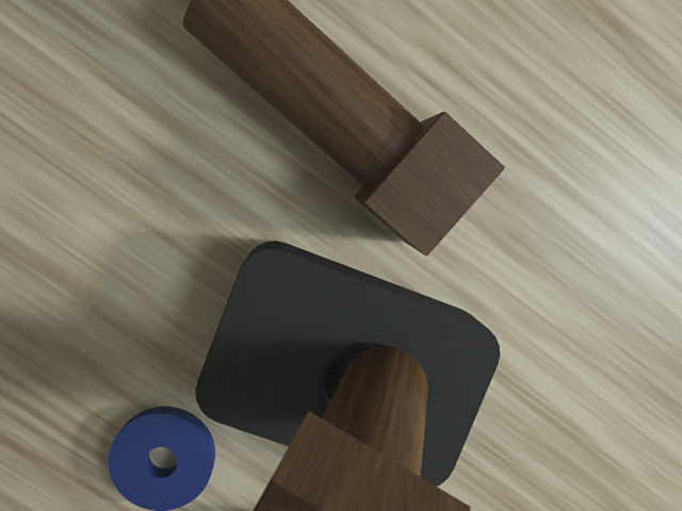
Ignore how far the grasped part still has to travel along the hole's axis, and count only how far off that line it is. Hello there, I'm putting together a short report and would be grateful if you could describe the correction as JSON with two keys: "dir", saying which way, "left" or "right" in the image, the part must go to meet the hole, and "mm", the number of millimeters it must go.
{"dir": "left", "mm": 5.7}

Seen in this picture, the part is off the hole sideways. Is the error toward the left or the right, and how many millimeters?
Toward the right, 5.7 mm

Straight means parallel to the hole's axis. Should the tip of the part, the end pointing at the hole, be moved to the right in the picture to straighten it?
No
